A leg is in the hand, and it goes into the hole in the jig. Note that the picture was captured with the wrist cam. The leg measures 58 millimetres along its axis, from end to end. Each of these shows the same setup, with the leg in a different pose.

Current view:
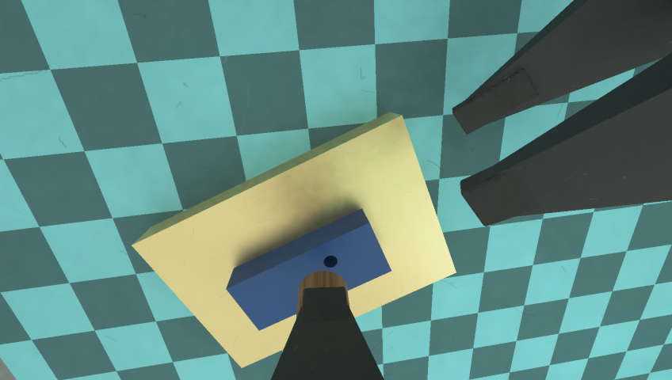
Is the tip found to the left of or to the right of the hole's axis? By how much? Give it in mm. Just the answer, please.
left, 4.8 mm

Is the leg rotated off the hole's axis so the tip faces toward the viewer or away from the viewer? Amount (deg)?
away, 1°
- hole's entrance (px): (330, 261)
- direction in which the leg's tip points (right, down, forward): [-0.05, -0.35, 0.94]
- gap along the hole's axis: 9.3 mm

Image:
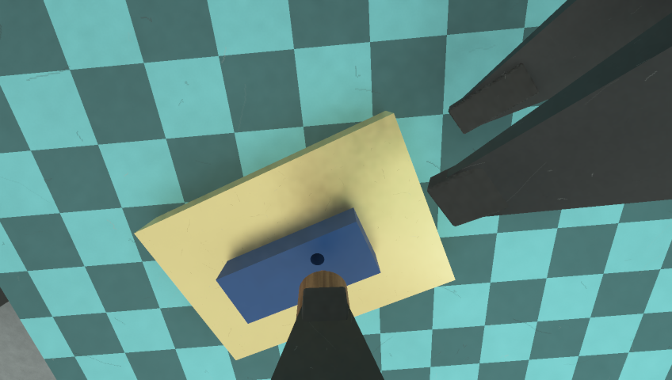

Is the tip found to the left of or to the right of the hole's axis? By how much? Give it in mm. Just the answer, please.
right, 3.2 mm

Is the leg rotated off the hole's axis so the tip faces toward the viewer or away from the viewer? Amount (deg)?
0°
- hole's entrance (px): (317, 259)
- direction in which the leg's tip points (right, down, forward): [-0.05, -0.35, 0.94]
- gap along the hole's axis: 9.7 mm

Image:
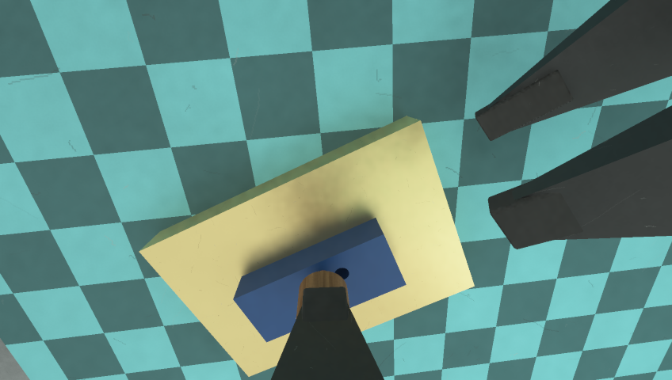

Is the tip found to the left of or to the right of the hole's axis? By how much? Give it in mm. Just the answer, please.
left, 9.2 mm

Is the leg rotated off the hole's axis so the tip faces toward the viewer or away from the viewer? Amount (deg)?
away, 1°
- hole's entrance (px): (341, 273)
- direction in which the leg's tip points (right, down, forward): [-0.05, -0.35, 0.94]
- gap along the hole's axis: 1.0 mm

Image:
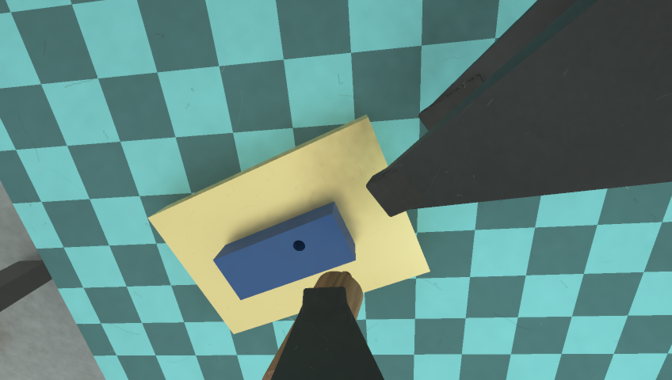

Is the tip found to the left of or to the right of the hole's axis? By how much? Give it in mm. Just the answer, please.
right, 27.4 mm

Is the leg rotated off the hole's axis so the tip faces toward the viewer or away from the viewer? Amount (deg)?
toward, 3°
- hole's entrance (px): (299, 245)
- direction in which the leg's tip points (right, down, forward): [0.30, -0.34, 0.89]
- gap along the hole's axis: 28.4 mm
